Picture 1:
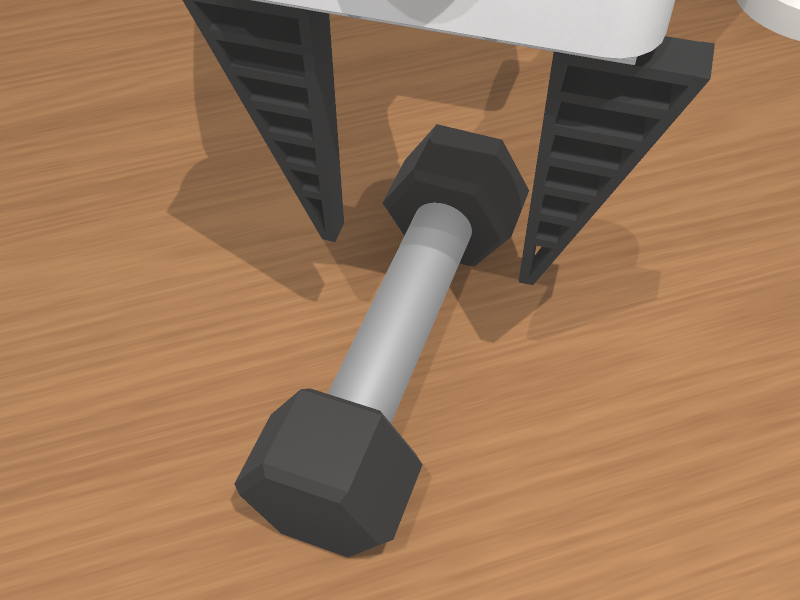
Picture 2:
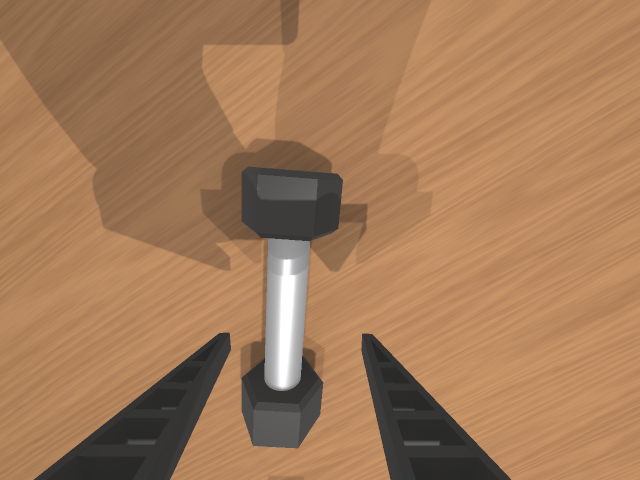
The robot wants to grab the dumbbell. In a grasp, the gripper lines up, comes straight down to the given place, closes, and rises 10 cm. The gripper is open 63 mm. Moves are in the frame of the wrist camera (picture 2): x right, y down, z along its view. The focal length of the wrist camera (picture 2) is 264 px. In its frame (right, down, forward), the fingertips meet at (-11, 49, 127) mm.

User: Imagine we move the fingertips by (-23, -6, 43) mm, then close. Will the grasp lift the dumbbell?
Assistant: Yes.

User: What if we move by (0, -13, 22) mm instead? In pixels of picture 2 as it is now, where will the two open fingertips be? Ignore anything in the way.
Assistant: (243, 302) and (355, 303)

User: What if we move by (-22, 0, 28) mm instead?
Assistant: (208, 322) and (315, 323)
